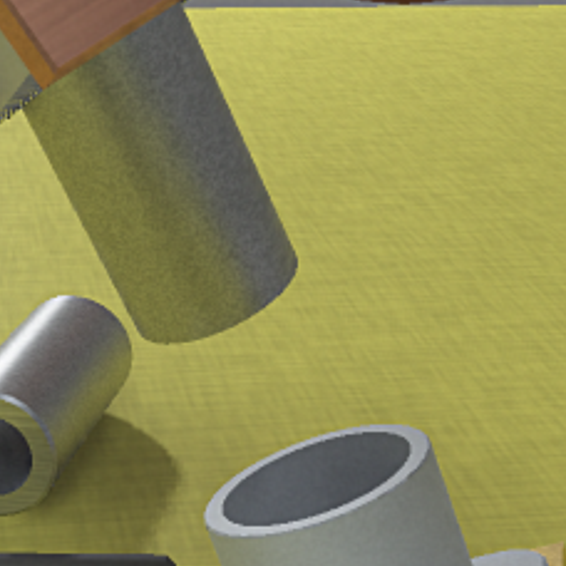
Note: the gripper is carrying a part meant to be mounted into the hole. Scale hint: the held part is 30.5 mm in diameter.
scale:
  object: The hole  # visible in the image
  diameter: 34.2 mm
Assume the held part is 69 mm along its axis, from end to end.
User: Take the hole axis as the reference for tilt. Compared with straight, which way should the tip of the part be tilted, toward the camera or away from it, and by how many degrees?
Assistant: Toward the camera, 11.5°
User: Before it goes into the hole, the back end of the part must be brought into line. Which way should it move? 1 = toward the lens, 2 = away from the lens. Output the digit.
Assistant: 2
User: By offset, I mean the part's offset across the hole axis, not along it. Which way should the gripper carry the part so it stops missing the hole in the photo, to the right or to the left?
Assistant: It should carry it to the right.
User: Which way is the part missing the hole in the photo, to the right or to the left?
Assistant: It's missing it to the left.
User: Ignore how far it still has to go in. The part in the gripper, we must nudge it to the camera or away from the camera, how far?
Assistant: To the camera, 14.4 mm.
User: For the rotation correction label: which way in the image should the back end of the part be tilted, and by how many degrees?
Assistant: Right, 5.0°
